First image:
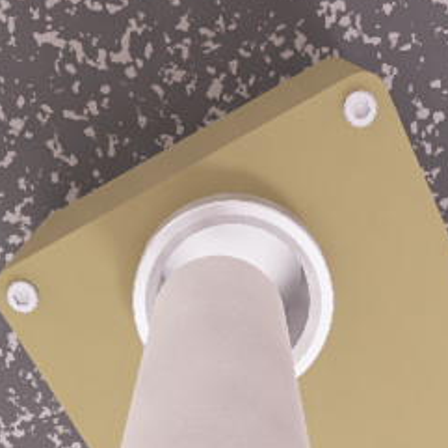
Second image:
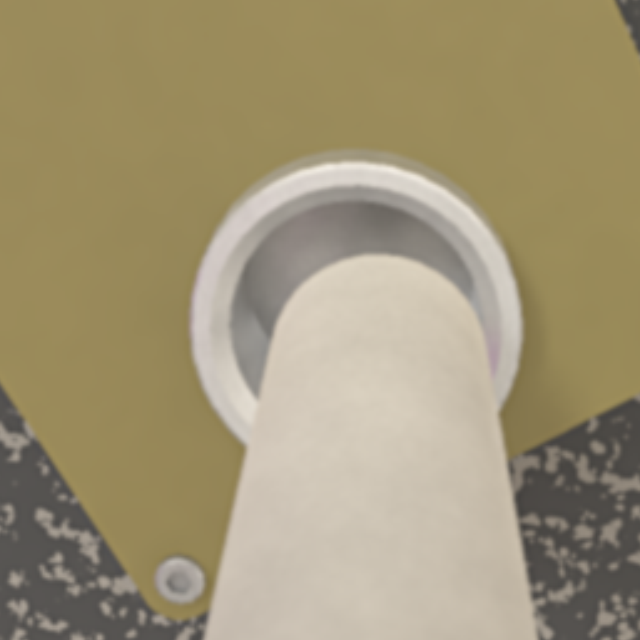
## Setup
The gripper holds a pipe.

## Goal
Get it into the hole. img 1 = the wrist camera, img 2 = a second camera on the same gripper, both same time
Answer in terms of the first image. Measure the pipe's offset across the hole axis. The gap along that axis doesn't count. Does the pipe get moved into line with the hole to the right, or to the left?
right
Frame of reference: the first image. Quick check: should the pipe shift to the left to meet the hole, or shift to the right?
It should shift to the right.
